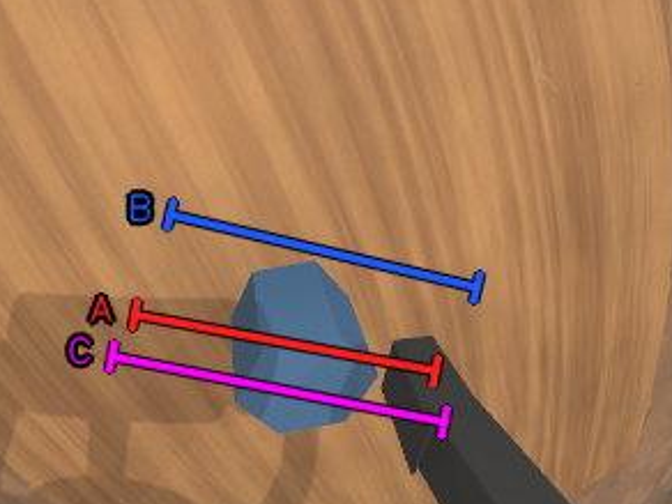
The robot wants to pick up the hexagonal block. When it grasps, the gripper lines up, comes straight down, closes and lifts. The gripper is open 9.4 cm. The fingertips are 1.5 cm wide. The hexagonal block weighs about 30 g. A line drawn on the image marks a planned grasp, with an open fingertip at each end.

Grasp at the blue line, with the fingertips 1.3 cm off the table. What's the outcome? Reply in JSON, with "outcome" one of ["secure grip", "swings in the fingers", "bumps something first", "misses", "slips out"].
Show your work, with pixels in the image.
Open fingertips: [170, 214] and [476, 287]
Way in: clear.
Between the pads: nothing. They close 0.2 cm to the side of it.
Answer: {"outcome": "misses"}
